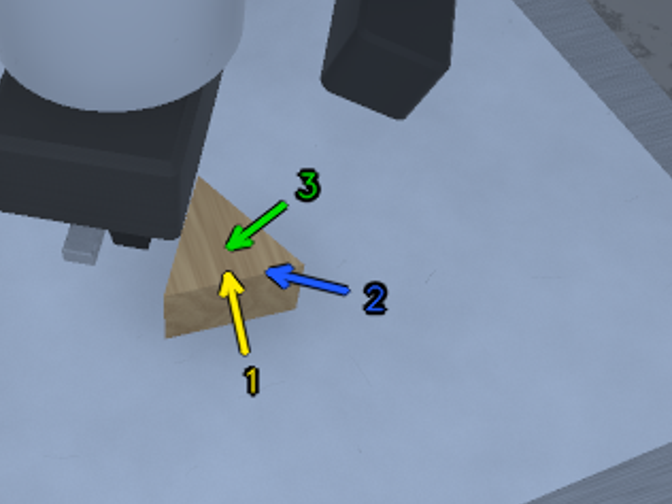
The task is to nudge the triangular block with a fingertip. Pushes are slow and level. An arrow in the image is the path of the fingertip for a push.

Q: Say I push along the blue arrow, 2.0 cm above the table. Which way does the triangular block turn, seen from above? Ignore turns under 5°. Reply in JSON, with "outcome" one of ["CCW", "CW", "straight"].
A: {"outcome": "straight"}
